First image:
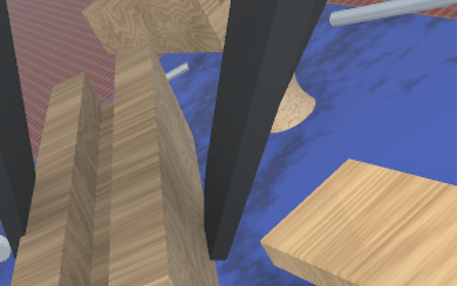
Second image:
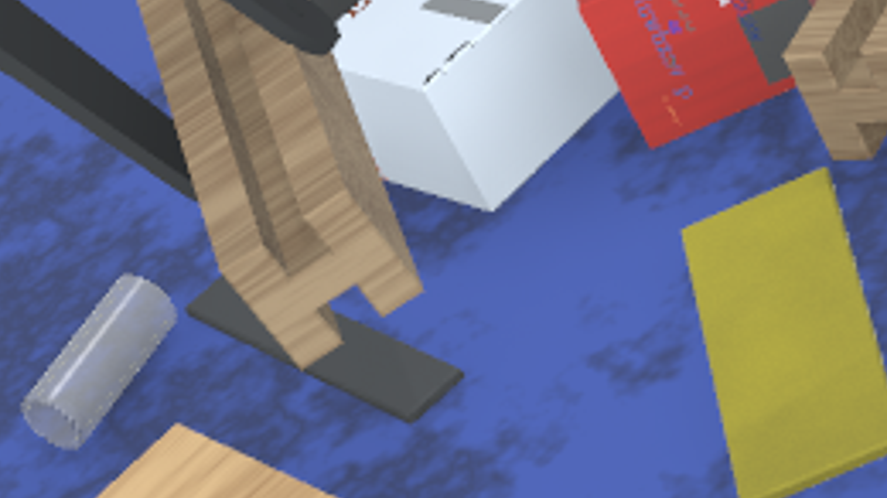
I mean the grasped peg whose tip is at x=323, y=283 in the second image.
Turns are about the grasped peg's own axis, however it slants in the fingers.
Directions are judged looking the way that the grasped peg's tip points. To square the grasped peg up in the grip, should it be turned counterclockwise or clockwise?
clockwise

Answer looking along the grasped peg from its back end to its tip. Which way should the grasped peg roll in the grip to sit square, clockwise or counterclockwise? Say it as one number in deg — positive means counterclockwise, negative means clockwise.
-26

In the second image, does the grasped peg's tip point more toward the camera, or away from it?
toward

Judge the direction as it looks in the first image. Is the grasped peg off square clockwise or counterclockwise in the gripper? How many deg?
counterclockwise, 26°

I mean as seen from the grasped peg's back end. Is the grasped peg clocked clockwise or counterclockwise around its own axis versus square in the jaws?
counterclockwise
